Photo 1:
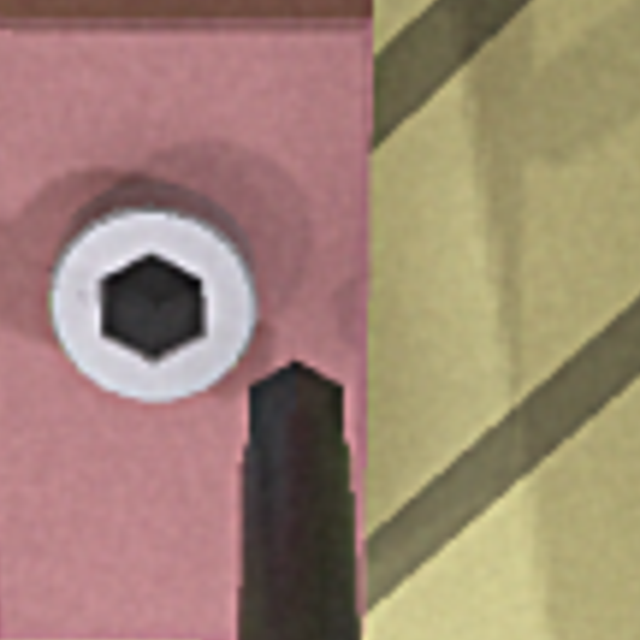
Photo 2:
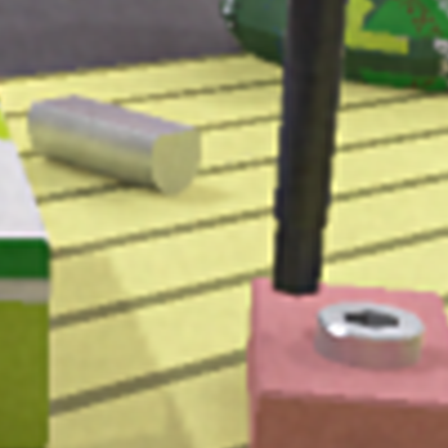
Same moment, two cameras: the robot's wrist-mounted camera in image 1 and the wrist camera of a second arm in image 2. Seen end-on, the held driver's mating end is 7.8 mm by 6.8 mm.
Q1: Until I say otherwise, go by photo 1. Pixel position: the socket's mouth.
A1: [152, 308]
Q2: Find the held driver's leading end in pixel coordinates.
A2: [296, 408]
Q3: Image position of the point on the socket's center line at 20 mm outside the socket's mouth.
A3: [141, 437]
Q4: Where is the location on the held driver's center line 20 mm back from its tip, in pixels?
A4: [297, 524]
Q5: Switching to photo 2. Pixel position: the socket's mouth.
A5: [370, 318]
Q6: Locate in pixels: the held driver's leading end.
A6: [295, 288]
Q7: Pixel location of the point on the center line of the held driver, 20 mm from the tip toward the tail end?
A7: [306, 145]
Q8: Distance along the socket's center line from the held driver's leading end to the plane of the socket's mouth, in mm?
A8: 1.2 mm
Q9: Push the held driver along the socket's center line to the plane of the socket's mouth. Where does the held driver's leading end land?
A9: [294, 297]
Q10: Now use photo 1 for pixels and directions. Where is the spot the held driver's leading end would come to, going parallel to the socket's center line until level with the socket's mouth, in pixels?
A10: [296, 400]
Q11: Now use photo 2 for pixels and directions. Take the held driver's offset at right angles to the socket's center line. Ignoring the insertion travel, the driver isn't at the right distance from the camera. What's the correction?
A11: Bring it closer to the camera.
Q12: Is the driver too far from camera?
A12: Yes
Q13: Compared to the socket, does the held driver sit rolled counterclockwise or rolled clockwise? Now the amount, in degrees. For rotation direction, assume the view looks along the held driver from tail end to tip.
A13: 1 degree counterclockwise
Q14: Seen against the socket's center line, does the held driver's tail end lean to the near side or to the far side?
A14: Near side
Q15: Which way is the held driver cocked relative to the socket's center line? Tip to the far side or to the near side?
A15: Far side
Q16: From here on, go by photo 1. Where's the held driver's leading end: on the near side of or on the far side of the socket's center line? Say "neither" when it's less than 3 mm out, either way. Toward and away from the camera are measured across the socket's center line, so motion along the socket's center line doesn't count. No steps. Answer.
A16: Far side
